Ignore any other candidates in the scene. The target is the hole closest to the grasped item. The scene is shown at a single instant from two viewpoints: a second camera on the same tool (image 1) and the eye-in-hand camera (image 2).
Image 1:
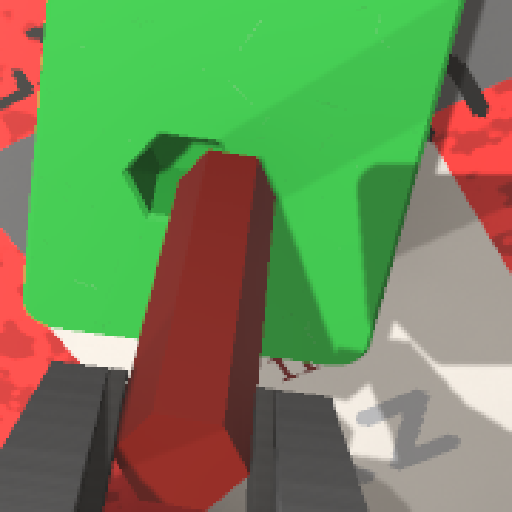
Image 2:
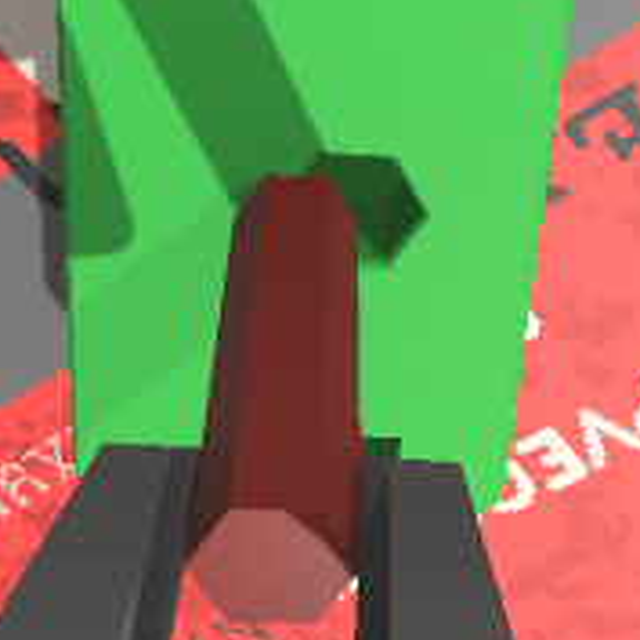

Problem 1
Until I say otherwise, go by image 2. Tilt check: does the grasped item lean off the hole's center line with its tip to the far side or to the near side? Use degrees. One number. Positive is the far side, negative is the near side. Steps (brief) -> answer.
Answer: If it were straight, the grasped item would be seen about 35° from end-on
It's seen about 35° from end-on
Its rear end leans 35 - 35 = 0°
So: 0
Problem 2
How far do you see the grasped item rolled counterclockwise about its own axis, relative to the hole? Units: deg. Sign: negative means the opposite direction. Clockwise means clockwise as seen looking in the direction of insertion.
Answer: 0
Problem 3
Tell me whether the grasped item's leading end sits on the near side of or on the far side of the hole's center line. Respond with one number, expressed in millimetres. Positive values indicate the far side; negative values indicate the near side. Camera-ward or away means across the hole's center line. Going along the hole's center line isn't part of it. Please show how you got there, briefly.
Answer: Image 2: tip at [295, 220], hole at [352, 211]
Image 1: tip at [227, 188], hole at [183, 181]
Let g be the gap along the axis, d the offset away from image 2's camera, and s the offset to the right in image 2
s ≈ -6.6 mm
In image 2 it looks 1.5 mm out along the axis: 0.57 g + 0.82 d + 0.03 s = 1.5
In image 1 it looks 0.1 mm out along the axis: 0.59 g - 0.81 d - 0.02 s = 0.1
Solving: g = 1.4 mm, d = 1.1 mm
So: +1.1
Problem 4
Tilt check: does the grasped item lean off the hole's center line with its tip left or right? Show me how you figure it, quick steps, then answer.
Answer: Tip at [295, 220]
30 mm back along its center line: [283, 408]
If it were straight, that would be at [270, 407]
The difference has a component of 13.8 px right
At about 10.56 px/mm, that's 13.8 / 10.56 = 1.3 mm
Its rear end leans asin(1.3 / 30) = 2° that way, so its tip points left
So: Left
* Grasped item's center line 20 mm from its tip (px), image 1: [211, 280]
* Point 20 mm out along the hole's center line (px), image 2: [345, 324]
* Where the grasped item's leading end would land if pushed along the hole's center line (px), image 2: [296, 213]
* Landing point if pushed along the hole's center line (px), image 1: [227, 182]
